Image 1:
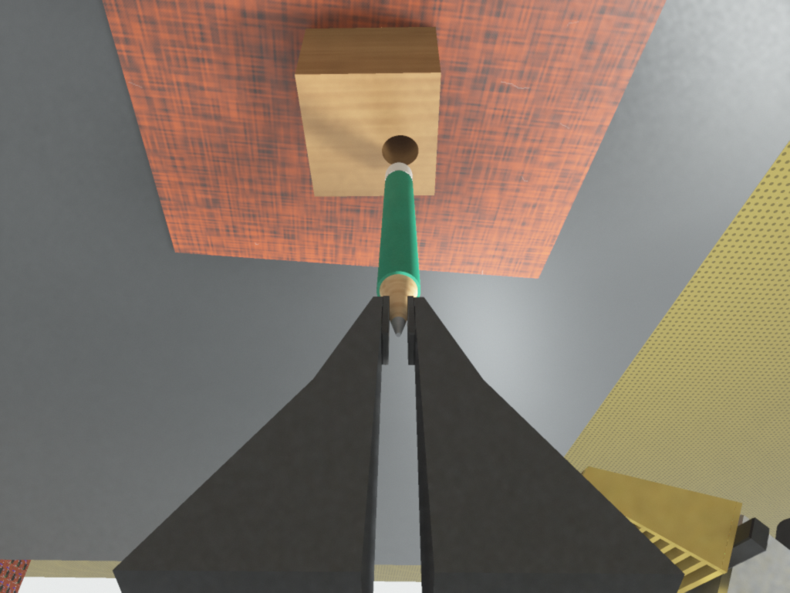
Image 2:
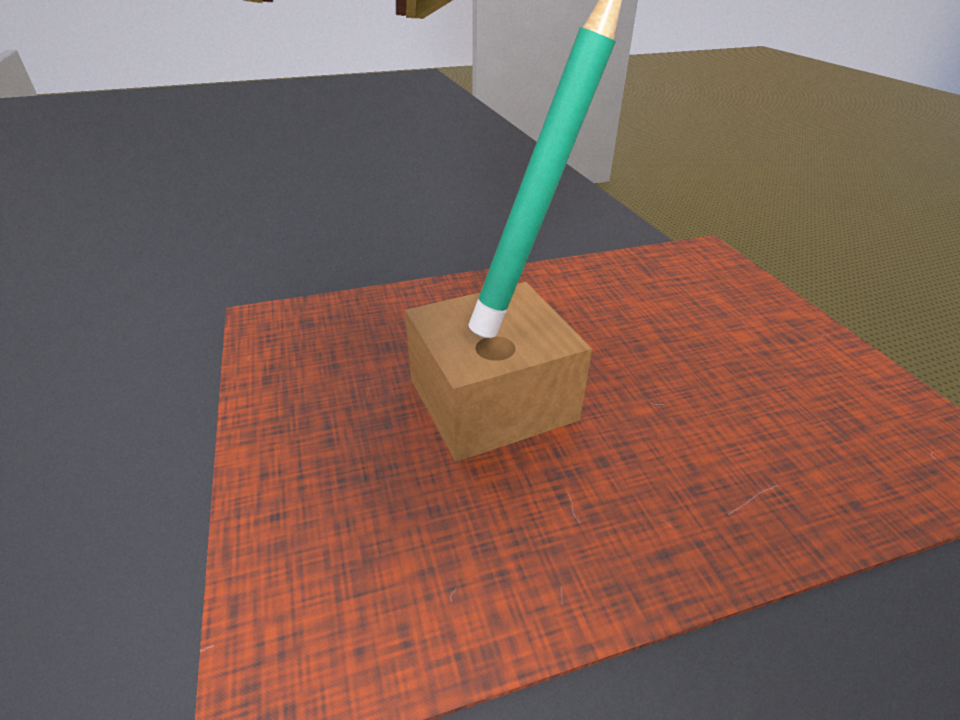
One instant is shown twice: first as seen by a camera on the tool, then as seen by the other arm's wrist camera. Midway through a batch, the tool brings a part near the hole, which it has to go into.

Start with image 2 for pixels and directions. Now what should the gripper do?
Tilt the part's tail end 18° left and 10° toward the camera, pivoting on its leading end. Move the part 6 mm right and 2 mm away from the camera. Then guide it straight in.
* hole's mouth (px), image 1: (400, 151)
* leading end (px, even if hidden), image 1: (398, 175)
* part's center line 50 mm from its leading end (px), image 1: (398, 211)
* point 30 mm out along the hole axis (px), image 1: (400, 190)
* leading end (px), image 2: (482, 331)
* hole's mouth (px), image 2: (495, 348)
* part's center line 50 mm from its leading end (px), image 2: (524, 223)
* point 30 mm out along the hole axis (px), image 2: (497, 290)
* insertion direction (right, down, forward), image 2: [-0.01, 0.78, 0.63]
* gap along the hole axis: 11 mm
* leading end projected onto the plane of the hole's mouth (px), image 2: (481, 350)
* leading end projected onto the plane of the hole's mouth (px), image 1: (398, 162)
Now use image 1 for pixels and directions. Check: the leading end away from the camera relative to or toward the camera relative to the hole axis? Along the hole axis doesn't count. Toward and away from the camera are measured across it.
away
